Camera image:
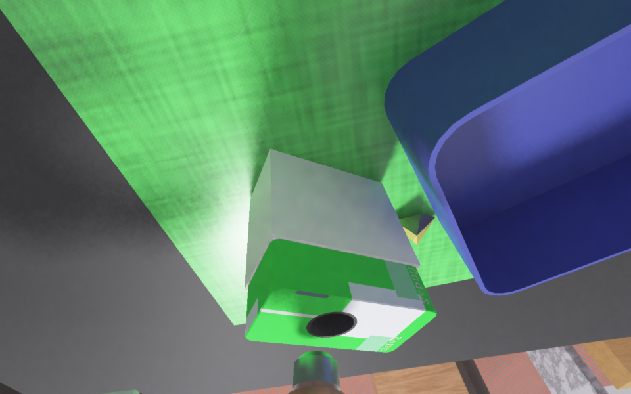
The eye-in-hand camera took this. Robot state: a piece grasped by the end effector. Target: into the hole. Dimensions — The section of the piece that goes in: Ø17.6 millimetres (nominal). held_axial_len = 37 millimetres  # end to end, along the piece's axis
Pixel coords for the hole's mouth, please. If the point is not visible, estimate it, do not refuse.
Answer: (331, 325)
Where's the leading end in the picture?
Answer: (316, 357)
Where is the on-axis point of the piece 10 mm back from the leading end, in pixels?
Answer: (316, 385)
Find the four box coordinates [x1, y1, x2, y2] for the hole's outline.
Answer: [309, 313, 354, 336]
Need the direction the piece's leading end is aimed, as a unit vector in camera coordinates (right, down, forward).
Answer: [0.01, -0.65, 0.76]
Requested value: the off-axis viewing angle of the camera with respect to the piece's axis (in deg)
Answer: 68
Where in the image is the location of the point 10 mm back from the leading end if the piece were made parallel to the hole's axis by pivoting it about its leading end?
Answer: (319, 385)
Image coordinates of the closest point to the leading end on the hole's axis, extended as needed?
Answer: (334, 342)
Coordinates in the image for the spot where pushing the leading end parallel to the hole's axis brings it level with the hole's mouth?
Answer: (314, 340)
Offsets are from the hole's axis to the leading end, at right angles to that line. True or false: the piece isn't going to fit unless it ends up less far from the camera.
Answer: True
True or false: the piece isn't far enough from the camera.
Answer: False
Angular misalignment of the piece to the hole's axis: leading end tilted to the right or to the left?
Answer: right
